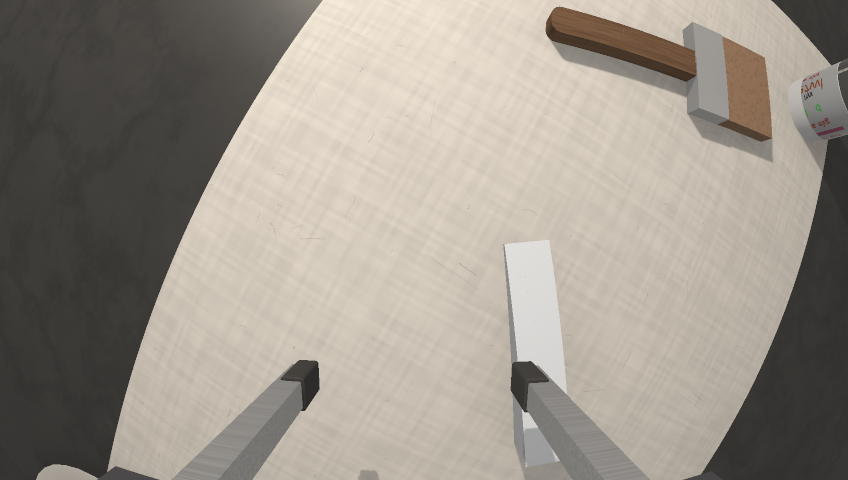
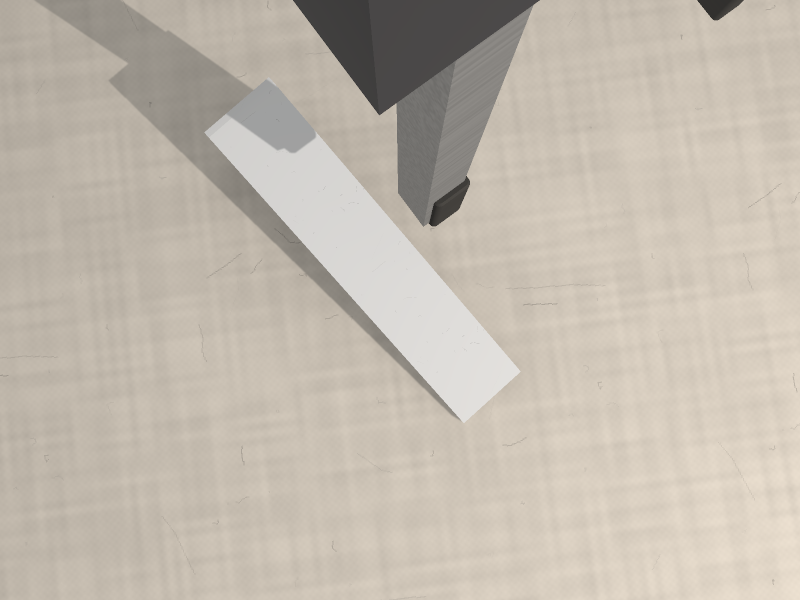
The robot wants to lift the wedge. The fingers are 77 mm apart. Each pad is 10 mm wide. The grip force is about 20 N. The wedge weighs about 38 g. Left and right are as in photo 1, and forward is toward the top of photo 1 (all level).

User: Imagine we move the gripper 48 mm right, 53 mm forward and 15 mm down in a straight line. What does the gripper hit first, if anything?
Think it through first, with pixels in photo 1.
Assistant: Path of the gripper's tip: (415, 378) to (528, 243)
Height above the table: 51 mm to 36 mm
Nothing is in the way.
Answer: Nothing
